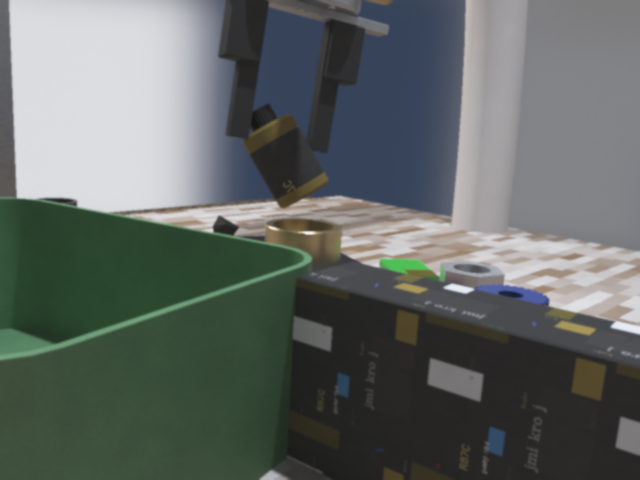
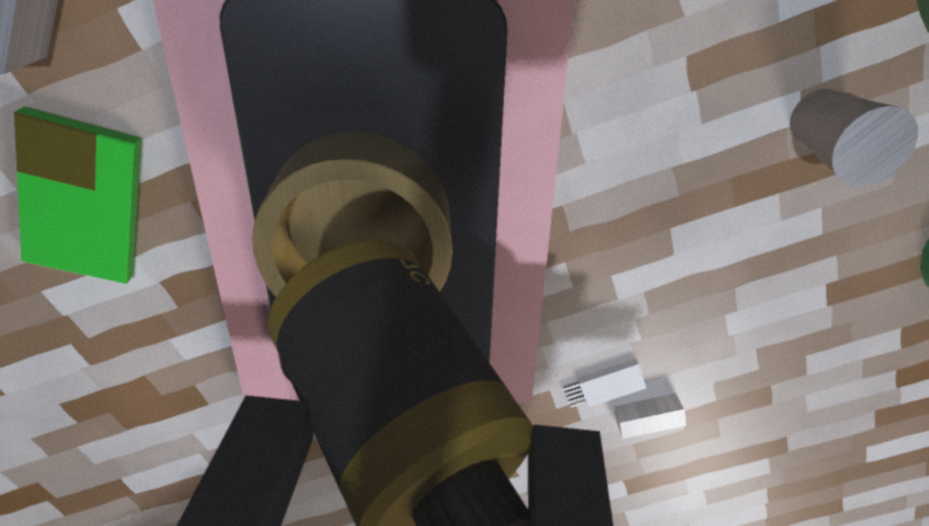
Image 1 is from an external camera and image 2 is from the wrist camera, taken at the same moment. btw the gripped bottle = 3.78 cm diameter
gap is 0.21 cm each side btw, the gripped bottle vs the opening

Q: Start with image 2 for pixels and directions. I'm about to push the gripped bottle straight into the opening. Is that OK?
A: Not yet. Tilt the gripped bottle's rear end 31.3 degrees left and 10.4 degrees to the near side, pivoting on its leading end. Then push it straight in.

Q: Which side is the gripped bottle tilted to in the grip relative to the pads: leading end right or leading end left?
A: Left

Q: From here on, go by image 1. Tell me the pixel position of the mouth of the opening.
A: [303, 225]

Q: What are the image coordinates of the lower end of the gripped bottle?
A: [305, 196]

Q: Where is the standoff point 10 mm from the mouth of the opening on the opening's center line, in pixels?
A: [304, 210]

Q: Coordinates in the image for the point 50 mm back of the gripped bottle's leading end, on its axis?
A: [268, 130]

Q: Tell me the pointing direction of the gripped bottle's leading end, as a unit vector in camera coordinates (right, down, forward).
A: [0.49, 0.86, 0.13]

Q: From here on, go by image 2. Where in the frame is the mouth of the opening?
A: [353, 253]

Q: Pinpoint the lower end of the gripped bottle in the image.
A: [345, 296]

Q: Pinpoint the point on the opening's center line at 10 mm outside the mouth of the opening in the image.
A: [349, 273]

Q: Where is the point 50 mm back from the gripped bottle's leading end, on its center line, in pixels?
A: [449, 478]

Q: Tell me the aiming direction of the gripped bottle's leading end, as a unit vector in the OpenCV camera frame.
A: [-0.51, -0.66, 0.55]

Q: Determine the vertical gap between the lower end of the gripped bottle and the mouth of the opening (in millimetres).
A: 19.9 mm

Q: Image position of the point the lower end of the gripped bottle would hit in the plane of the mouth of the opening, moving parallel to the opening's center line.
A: [353, 254]

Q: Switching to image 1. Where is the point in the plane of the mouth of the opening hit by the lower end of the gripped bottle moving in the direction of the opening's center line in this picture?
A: [303, 225]
